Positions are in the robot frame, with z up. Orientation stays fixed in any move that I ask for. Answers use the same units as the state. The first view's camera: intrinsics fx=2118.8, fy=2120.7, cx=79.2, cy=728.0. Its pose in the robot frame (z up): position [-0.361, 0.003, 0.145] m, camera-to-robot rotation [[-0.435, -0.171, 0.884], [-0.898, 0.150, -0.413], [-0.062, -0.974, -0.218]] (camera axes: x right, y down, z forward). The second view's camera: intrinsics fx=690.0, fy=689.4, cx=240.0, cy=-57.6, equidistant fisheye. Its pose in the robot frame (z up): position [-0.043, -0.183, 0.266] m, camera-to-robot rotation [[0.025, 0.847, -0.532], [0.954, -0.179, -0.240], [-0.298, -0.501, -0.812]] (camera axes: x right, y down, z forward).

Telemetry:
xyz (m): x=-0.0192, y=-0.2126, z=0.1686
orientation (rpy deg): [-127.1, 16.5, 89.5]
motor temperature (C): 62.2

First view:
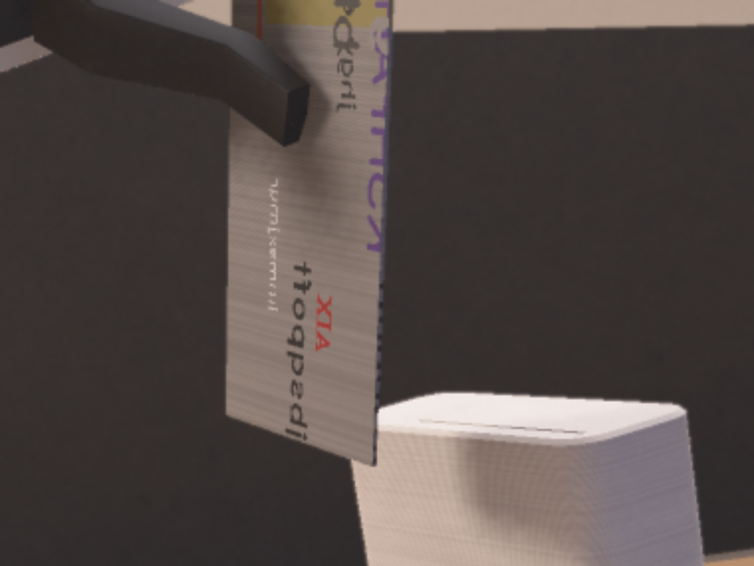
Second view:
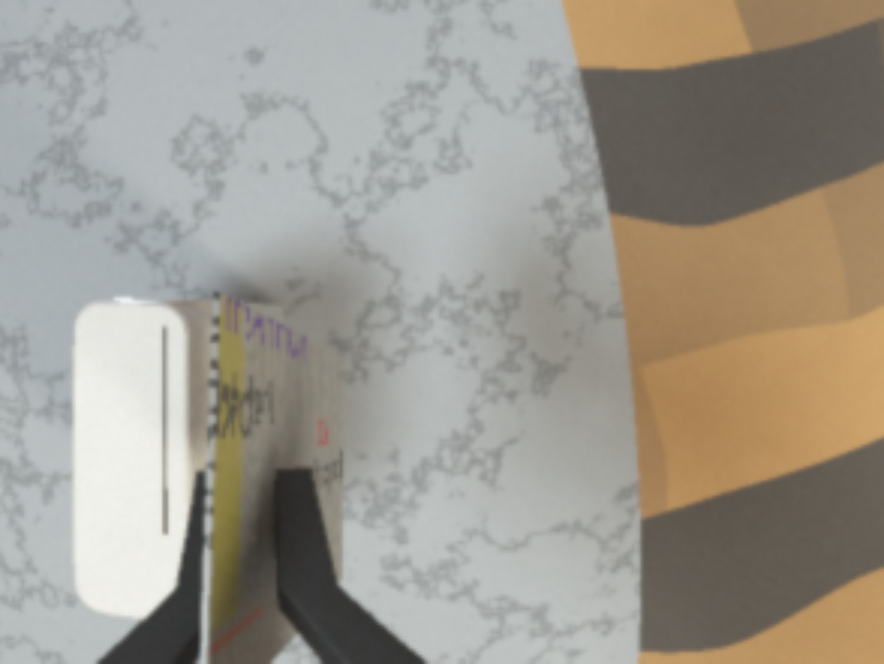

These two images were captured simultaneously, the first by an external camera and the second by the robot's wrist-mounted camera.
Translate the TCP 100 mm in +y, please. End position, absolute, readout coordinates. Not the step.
x=-0.0192, y=-0.1126, z=0.1686
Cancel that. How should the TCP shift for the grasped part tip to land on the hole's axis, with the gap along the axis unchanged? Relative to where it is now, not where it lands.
x=-0.0077, y=-0.0402, z=0.0061
